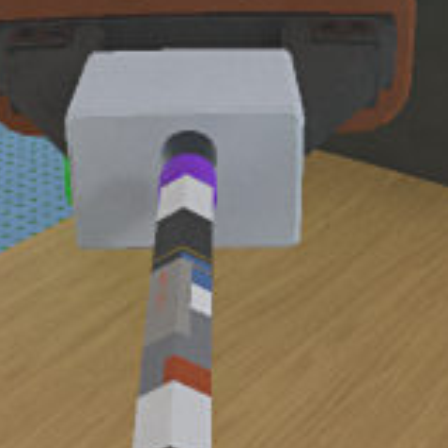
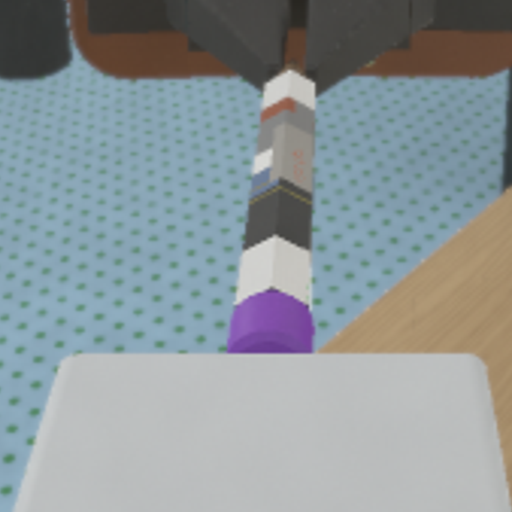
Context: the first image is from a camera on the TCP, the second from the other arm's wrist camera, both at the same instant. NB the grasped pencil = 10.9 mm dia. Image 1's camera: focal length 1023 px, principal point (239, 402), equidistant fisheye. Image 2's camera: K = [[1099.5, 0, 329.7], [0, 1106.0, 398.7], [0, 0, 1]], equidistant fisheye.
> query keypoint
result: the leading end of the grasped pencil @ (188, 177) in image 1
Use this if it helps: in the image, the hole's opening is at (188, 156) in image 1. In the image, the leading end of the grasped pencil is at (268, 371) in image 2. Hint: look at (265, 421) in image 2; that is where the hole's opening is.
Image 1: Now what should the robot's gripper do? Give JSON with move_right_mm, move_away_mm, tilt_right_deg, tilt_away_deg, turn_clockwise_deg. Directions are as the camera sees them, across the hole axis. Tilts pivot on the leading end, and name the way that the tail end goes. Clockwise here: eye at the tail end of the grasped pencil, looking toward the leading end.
{"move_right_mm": -0.1, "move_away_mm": -0.2, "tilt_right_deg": 0, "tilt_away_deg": 0, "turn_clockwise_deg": 0}

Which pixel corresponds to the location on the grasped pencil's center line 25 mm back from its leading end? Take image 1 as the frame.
(184, 238)

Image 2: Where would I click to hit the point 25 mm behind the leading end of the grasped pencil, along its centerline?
(276, 265)

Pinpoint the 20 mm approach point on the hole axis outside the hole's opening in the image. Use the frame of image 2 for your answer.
(273, 323)

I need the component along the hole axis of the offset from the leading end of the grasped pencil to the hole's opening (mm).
9.8

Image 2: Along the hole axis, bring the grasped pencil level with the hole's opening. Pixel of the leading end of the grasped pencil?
(265, 422)

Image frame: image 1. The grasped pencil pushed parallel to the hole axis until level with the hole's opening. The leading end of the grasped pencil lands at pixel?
(189, 157)
